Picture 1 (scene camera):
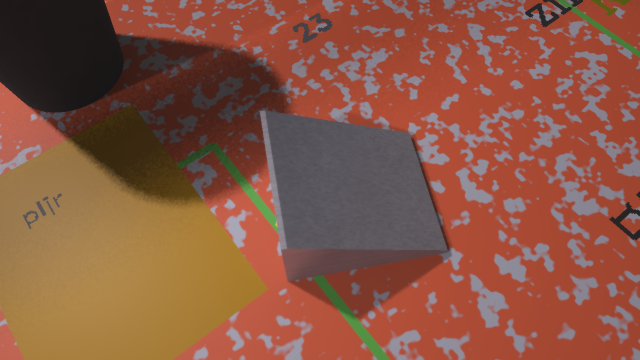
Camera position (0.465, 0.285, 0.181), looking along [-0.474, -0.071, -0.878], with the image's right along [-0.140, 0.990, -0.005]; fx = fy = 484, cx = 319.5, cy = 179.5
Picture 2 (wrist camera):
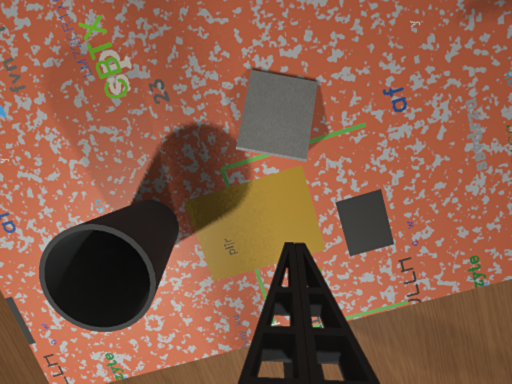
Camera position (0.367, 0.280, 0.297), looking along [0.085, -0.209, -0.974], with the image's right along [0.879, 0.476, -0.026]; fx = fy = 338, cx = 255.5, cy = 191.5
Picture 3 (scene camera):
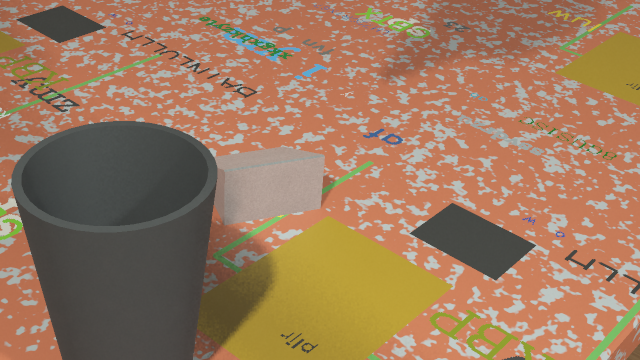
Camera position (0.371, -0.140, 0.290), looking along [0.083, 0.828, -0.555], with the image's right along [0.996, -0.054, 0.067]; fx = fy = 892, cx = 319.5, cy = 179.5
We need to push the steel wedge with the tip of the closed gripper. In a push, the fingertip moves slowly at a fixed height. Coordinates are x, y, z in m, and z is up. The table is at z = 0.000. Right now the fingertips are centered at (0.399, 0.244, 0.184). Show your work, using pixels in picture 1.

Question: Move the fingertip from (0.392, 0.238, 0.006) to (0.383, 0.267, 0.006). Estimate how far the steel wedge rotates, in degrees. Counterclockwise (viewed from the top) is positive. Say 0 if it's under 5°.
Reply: Center of mass: (332, 193)
Path: (230, 217) to (306, 204)
The line of the push goes through the center of mass.
That leaves almost no lever to turn it.
Answer: 0
